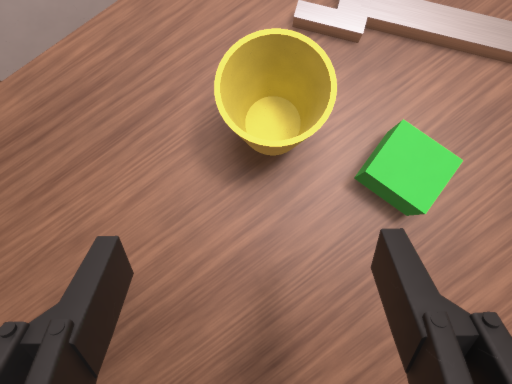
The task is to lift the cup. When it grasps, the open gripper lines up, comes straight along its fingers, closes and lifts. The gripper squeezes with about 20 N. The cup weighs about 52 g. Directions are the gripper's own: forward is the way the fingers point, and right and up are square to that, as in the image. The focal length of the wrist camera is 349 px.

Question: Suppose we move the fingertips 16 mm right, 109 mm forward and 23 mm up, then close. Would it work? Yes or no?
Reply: Yes

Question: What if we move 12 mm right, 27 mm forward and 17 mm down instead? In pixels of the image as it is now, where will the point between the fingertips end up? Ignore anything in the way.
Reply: (276, 234)

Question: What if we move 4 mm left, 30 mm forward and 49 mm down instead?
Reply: (247, 270)

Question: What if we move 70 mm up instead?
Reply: (238, 87)
